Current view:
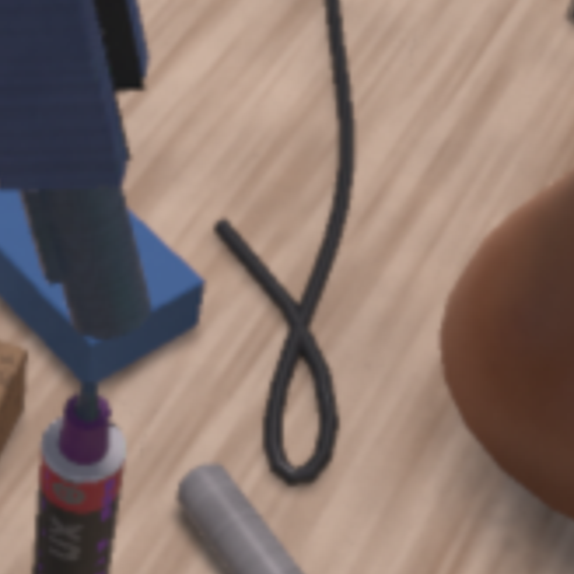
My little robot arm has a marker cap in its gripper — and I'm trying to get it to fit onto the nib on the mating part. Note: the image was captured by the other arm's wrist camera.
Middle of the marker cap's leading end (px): (111, 315)
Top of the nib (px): (89, 387)
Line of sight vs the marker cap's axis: 54.9°
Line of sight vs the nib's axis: 38.2°
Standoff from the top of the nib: 20.4 mm
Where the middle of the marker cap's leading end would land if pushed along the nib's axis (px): (103, 389)
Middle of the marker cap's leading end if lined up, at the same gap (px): (97, 312)
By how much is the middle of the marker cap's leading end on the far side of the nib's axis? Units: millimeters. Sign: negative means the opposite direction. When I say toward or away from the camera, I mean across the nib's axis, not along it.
-0.2
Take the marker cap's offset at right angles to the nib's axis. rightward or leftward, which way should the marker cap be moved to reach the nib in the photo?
leftward
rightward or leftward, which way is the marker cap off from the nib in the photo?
rightward
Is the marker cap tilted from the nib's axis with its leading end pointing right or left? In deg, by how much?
Right, 17.1°
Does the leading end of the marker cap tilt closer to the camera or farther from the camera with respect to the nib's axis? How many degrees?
Closer, 12.4°
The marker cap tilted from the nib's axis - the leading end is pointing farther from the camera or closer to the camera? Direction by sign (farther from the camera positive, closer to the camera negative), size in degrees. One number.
-12.4
